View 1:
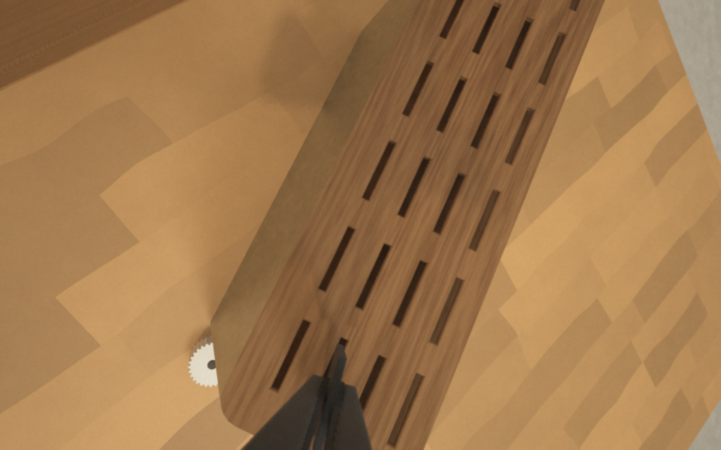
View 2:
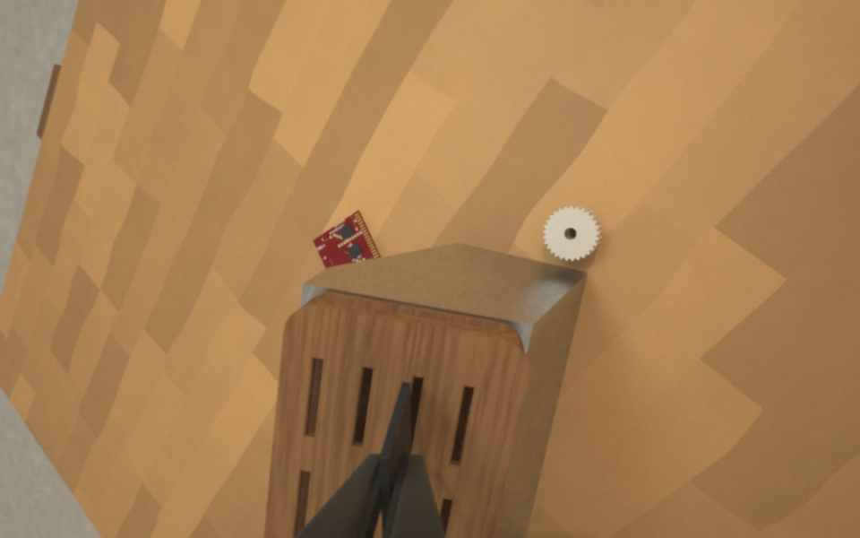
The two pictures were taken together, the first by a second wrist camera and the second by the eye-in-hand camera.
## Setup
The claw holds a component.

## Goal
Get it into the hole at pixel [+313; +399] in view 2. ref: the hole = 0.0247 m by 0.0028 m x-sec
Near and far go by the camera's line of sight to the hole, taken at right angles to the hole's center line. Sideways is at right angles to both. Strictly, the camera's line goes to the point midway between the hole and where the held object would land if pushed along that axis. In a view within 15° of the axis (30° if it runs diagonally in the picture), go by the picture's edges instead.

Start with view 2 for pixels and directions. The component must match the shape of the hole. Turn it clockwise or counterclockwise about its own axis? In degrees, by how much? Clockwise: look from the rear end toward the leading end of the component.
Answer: 9° clockwise

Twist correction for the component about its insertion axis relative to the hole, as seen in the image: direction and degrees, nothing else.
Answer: clockwise 9°

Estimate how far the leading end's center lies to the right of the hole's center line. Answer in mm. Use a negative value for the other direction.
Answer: 26.3

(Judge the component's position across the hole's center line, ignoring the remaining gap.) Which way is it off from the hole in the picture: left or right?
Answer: Right

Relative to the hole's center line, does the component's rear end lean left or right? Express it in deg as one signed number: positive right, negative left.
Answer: 1

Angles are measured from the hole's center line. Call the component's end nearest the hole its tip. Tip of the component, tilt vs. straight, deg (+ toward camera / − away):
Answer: 2°

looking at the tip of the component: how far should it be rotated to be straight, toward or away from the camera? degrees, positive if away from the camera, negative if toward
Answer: +2°
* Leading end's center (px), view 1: (329,380)
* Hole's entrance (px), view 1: (405,409)
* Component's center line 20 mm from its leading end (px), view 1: (329,395)
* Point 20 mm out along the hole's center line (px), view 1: (417,431)
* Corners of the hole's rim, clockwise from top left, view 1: (416,372), (423,376), (394,447), (386,443)
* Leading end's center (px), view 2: (407,421)
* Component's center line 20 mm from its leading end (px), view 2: (395,470)
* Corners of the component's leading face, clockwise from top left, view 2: (402,381), (410,381), (411,460), (404,459)
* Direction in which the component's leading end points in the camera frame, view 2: [0.09, -0.24, 0.97]
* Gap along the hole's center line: 4.5 mm
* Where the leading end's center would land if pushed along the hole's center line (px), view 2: (409,413)
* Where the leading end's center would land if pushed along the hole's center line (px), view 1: (330,377)
